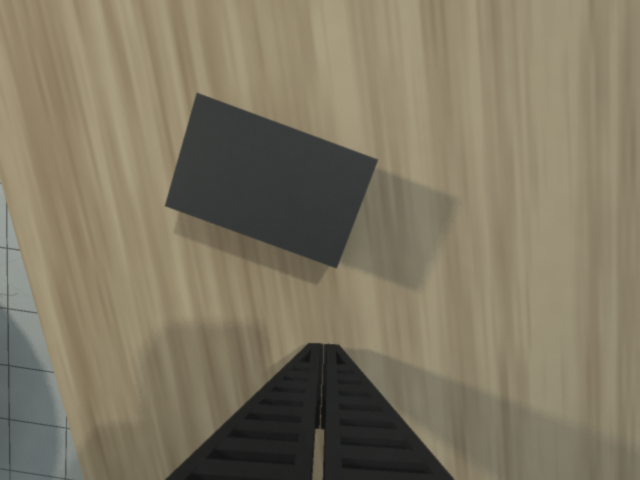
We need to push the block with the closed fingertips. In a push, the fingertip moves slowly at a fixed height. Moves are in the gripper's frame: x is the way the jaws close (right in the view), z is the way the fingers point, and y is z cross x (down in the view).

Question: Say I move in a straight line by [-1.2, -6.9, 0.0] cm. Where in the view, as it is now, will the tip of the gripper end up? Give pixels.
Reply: [300, 184]

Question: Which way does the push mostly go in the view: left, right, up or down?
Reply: up

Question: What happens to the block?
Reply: It slides, and turns counterclockwise by about 25° (seen from above).

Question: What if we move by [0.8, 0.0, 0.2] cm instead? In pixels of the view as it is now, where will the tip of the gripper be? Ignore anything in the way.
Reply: [341, 353]

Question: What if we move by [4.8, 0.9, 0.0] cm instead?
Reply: [438, 382]
